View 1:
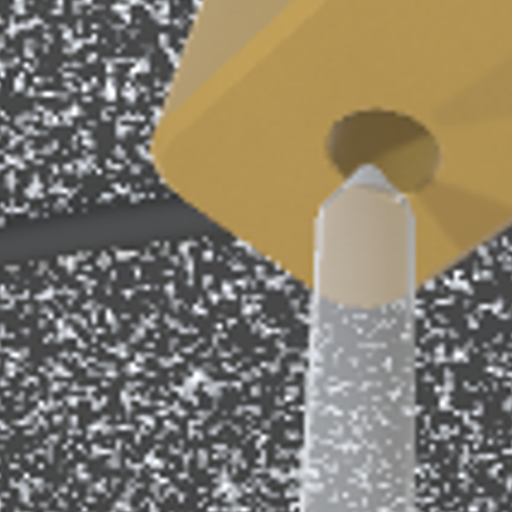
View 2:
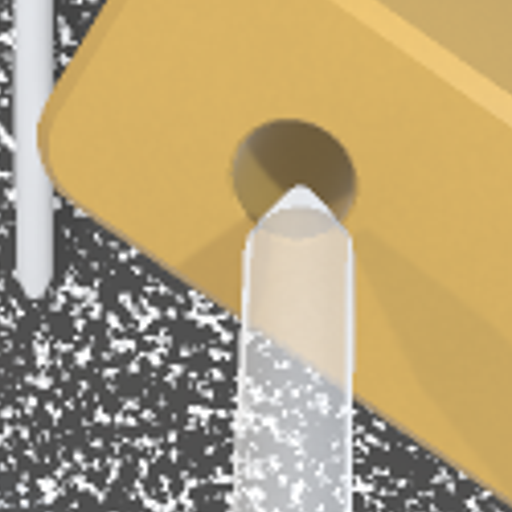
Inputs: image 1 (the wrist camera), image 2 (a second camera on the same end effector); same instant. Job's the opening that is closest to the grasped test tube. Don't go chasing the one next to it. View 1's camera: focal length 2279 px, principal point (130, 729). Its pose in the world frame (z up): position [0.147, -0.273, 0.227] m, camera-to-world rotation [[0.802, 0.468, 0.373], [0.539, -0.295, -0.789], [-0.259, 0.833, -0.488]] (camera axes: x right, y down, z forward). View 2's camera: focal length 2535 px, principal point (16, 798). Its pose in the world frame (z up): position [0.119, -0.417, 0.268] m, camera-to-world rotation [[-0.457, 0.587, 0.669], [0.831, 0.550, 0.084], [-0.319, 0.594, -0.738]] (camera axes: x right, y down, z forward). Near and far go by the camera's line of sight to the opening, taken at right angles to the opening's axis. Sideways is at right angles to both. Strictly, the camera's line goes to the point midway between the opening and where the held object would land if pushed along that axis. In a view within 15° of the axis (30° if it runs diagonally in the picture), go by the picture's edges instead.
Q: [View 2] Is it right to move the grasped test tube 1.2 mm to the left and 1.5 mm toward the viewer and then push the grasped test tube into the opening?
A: Not yet. That move goes the wrong way. Swing the grasped test tube's rear end 15° to the left and 2° toward the viewer, pivoting on its tip. Move the grasped test tube 1.2 mm to the left and 1.5 mm away from the viewer. Then push it straight in.
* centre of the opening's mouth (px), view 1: (384, 155)
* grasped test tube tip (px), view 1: (367, 175)
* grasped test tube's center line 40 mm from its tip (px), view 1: (357, 469)
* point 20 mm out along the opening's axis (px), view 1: (336, 320)
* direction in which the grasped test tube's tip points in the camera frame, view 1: [0.09, -0.73, 0.68]
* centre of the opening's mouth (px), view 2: (292, 182)
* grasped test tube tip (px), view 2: (300, 197)
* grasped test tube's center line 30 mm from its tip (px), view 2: (294, 434)
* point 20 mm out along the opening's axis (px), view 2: (229, 291)
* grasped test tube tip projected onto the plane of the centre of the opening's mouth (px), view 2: (313, 174)
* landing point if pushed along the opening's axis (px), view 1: (377, 139)
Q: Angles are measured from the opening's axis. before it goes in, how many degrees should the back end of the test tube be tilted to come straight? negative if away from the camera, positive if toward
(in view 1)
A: -14°
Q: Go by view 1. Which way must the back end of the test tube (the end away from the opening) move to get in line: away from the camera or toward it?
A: Away from the camera
